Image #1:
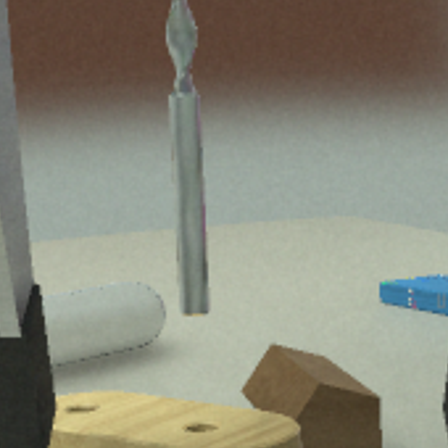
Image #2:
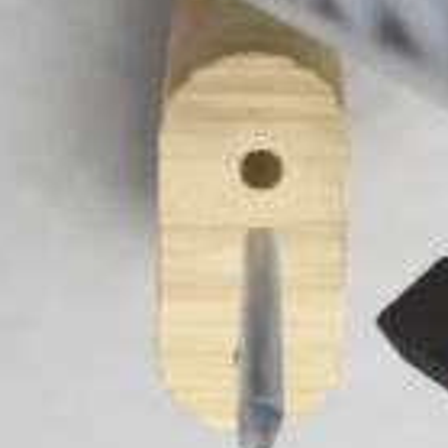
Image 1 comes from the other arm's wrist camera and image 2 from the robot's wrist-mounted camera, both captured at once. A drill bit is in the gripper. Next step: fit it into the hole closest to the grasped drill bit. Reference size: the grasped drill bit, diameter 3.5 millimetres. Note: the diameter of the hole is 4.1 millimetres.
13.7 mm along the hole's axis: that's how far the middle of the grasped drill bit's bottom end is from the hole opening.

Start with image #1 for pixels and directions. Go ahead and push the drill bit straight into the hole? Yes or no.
Yes. It's lined up and straight, so slide it straight in.
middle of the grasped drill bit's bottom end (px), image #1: (195, 314)
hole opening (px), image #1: (201, 426)
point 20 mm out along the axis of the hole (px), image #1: (192, 261)
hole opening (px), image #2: (260, 171)
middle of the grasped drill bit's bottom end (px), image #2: (261, 242)
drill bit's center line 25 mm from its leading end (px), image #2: (260, 411)
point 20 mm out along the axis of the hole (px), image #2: (261, 281)
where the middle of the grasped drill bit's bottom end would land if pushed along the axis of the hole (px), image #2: (261, 170)
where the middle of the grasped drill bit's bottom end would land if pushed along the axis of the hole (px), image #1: (201, 426)

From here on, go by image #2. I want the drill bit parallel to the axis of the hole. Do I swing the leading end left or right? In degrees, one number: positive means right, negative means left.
0
